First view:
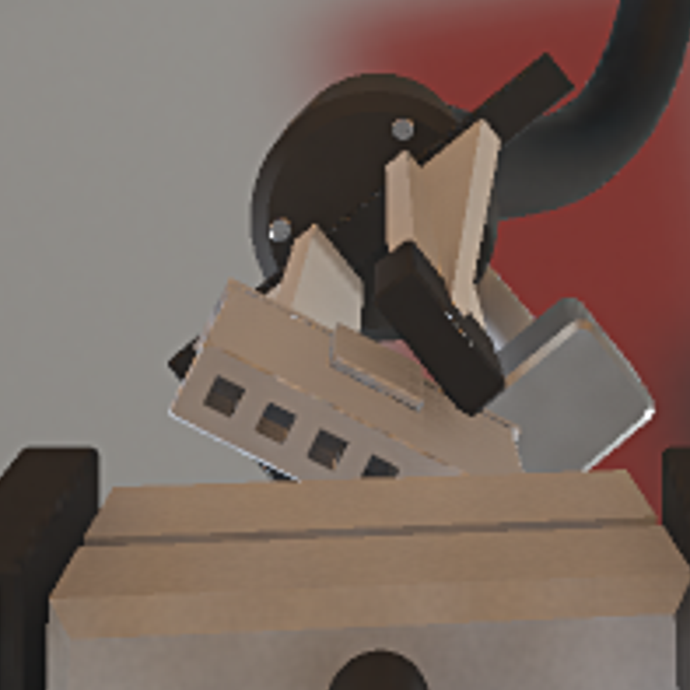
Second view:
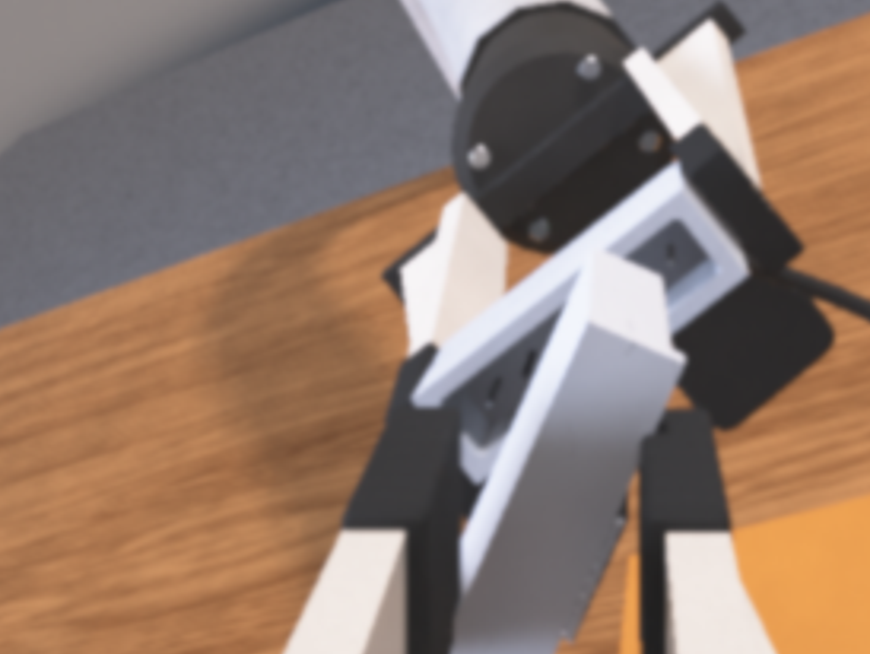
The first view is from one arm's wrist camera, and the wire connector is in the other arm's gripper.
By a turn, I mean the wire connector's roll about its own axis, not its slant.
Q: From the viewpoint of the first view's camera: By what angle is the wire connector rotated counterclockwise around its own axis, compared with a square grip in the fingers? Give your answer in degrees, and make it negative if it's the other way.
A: 24
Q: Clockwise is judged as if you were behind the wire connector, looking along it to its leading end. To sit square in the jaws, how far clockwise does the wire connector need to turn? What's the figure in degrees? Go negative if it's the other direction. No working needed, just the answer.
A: -24
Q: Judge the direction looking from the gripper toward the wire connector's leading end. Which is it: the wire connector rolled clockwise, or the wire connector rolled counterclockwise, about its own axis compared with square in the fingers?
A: clockwise
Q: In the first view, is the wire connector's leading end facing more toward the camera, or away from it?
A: toward
